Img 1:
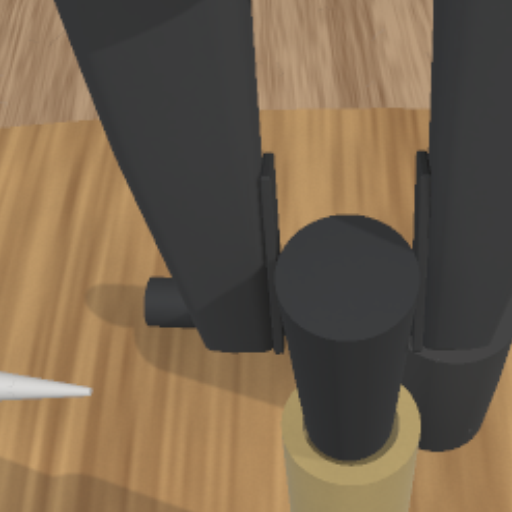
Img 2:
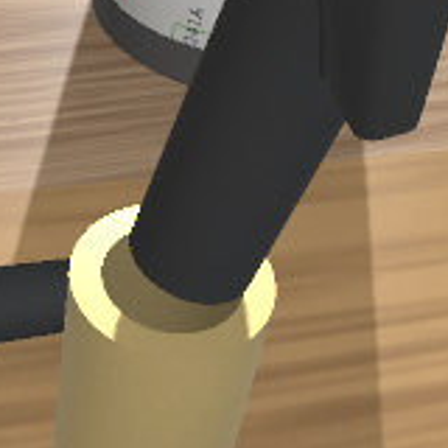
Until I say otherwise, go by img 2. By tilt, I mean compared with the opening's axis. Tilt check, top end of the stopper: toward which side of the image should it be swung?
Left

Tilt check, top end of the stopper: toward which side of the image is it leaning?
Right

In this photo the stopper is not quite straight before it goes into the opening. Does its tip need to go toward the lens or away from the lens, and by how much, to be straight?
Away from the lens, 4°

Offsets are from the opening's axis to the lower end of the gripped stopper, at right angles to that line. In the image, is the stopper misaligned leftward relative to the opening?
No
